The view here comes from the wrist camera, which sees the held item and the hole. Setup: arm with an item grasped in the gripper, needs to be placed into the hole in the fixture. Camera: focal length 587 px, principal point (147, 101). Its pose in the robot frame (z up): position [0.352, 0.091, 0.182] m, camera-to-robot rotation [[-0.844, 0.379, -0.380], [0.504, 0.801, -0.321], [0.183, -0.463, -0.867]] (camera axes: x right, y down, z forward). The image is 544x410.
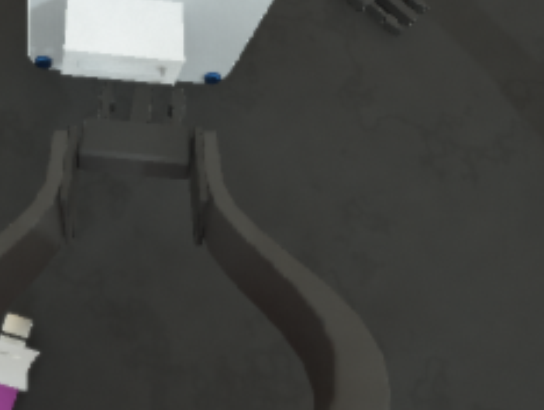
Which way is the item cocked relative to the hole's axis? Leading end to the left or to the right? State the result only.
right
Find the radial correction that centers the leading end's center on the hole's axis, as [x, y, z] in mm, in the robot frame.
[6.2, -3.7, 3.9]
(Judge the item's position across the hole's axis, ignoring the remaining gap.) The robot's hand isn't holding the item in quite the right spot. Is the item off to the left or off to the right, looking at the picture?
It's off to the right.
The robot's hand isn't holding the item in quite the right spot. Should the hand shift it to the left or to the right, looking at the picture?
It should shift it to the left.
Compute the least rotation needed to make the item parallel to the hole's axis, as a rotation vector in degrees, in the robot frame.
[-20, 12, 10]
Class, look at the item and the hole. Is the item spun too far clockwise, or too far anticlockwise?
anticlockwise
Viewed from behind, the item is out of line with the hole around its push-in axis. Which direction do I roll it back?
Clockwise
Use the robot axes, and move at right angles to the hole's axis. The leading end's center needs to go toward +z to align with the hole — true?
yes
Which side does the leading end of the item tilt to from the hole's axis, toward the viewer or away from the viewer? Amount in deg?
24° away
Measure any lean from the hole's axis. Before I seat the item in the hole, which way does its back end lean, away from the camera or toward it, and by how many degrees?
Toward the camera, by 24 degrees.
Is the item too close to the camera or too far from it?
Too far
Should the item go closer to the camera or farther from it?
Closer
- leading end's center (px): (144, 91)
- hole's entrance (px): (121, 67)
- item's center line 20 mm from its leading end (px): (137, 136)
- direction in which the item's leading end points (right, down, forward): [0.09, -0.61, 0.79]
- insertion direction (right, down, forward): [0.00, -0.88, 0.47]
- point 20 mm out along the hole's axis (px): (120, 131)
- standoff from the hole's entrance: 0.0047 m
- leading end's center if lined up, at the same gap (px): (121, 82)
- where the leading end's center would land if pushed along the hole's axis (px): (144, 77)
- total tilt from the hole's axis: 25°
